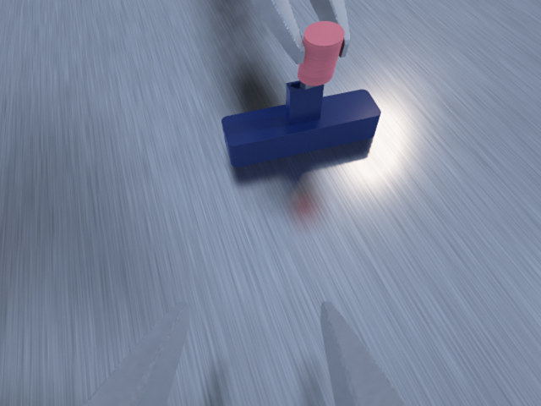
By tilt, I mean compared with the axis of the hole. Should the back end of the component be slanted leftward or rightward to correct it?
It should be slanted leftward.
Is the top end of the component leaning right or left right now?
Right
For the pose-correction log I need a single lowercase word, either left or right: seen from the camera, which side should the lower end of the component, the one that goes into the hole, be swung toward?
right
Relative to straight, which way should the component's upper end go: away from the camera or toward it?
Its upper end should go away from the camera.
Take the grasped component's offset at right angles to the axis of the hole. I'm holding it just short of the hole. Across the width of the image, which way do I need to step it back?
To the left.
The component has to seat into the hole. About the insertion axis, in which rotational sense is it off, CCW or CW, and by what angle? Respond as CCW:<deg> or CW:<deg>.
CCW:7
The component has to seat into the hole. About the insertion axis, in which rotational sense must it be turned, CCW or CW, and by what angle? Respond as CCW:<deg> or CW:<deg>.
CW:7
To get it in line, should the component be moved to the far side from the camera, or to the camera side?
To the far side from the camera, 3 mm.
